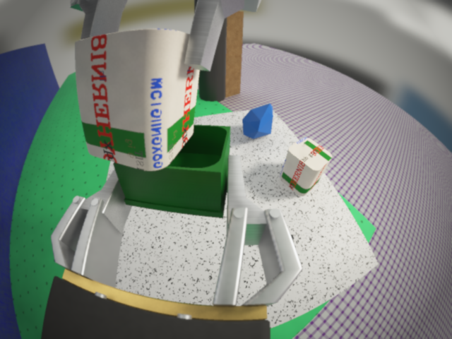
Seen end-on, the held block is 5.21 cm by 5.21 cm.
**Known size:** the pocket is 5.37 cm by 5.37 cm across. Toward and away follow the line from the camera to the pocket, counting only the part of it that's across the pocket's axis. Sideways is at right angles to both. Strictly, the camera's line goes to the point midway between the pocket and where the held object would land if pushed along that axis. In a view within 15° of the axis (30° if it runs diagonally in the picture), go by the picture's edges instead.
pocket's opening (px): x=178, y=141
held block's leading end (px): x=142, y=138
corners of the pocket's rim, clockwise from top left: x=116, y=162, x=157, y=124, x=228, y=126, x=218, y=170
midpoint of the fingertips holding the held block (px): x=139, y=64
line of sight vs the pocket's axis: 66°
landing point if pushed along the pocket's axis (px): x=143, y=144
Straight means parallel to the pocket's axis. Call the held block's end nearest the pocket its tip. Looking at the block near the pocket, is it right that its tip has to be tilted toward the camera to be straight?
Yes
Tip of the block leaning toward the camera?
No
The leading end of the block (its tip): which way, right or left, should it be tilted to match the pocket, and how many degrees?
Right, 6°
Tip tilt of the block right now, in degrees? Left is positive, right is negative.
+6°
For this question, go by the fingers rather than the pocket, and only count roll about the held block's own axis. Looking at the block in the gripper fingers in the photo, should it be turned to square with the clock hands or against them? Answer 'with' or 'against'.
against
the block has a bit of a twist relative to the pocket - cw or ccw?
cw
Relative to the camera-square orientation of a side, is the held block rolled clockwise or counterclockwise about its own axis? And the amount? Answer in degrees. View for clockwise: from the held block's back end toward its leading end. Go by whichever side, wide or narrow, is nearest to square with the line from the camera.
clockwise, 34°
